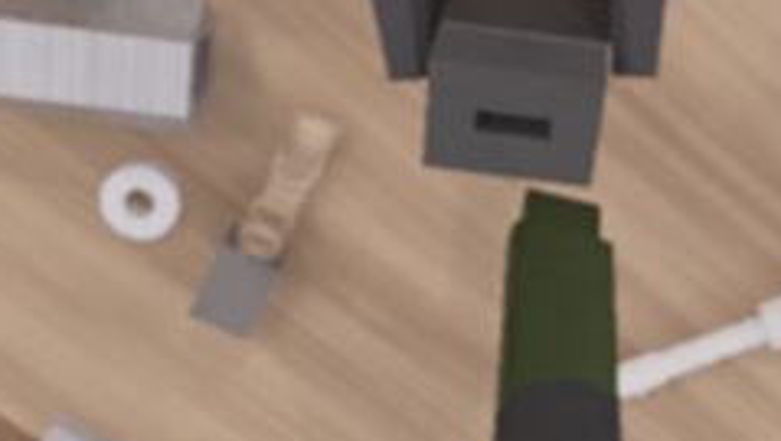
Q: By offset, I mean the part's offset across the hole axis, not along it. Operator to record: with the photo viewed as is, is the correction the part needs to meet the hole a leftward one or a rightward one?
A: Leftward
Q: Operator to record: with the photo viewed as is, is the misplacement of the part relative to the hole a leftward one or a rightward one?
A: Rightward
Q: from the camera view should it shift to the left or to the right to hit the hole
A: to the left
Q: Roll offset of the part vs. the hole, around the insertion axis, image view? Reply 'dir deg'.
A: cw 10
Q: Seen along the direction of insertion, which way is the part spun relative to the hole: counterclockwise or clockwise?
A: It's spun clockwise.
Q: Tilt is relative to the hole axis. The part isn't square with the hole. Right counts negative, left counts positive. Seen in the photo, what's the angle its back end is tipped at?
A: -3°
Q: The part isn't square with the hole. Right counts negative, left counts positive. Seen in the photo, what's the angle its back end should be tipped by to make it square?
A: 3°
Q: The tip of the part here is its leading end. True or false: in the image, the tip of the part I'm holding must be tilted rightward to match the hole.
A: True
